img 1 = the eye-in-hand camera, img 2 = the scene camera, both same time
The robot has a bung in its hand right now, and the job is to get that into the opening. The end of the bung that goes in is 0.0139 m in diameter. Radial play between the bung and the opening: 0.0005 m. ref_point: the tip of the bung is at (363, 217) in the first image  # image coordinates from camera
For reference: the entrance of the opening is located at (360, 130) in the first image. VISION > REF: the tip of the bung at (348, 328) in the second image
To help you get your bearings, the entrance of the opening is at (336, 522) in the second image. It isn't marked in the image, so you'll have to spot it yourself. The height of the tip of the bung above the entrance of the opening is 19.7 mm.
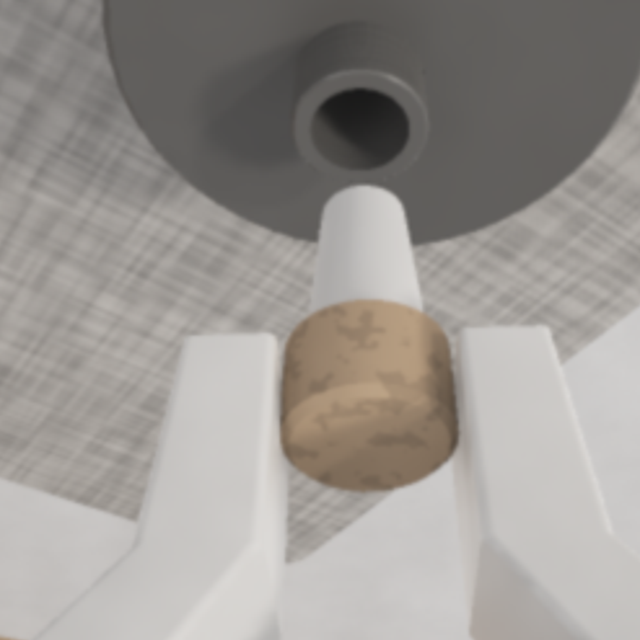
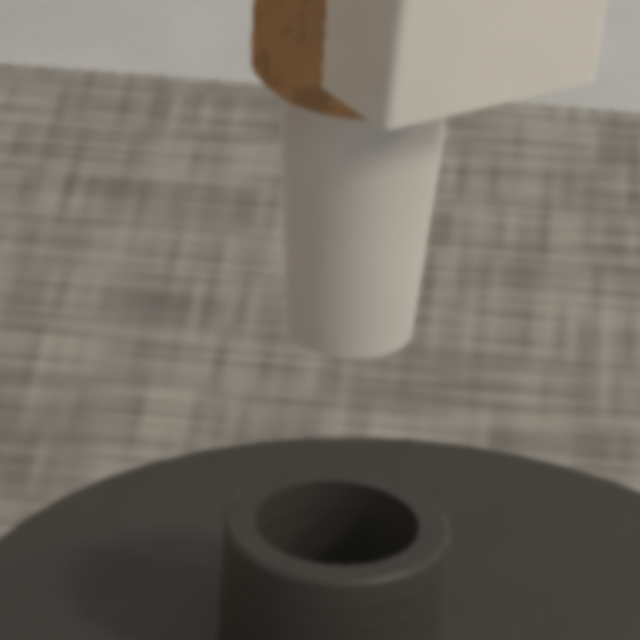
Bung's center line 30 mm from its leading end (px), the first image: (368, 390)
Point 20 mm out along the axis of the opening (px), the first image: (362, 218)
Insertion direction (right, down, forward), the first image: [-0.02, -0.72, 0.69]
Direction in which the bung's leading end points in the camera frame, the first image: [-0.02, -0.72, 0.69]
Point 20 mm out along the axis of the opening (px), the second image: (349, 324)
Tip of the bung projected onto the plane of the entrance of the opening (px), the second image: (336, 523)
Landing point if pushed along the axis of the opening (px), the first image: (360, 131)
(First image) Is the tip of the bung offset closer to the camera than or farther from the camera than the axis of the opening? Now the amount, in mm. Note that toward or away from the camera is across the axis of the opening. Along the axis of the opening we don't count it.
0 mm
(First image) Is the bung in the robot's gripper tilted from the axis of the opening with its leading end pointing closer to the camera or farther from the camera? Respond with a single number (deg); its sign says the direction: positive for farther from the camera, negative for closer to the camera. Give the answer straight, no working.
0
